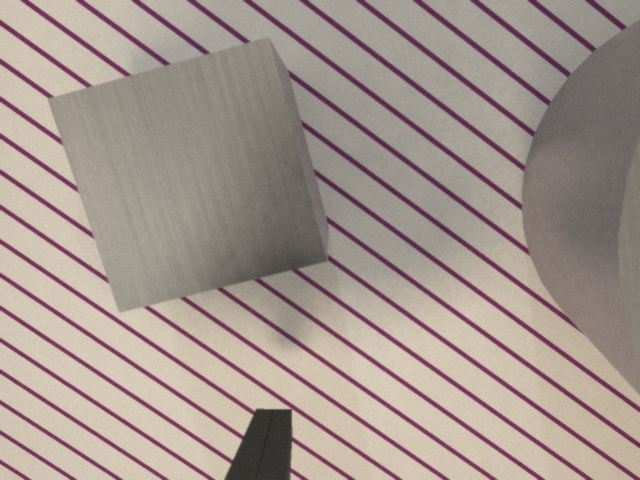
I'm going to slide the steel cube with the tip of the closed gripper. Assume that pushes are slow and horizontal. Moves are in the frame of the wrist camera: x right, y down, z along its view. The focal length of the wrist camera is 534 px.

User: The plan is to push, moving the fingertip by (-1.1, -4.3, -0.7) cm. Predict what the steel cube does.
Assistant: It slides along with almost no turn.
